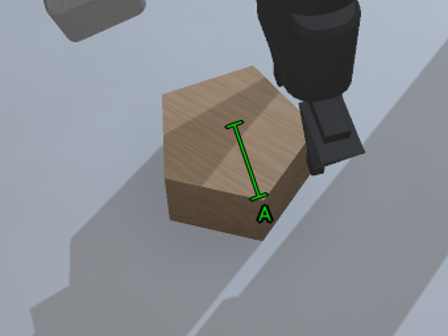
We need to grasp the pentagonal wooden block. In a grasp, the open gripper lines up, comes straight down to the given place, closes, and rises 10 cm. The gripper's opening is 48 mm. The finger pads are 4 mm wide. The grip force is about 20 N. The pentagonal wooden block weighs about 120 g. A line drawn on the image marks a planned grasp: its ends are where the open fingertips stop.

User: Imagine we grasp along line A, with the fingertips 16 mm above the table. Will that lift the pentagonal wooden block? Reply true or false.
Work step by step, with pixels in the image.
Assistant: Open fingertips: [234, 124] and [258, 196]
Way in: a finger hits the pentagonal wooden block at [269, 184].
Answer: false
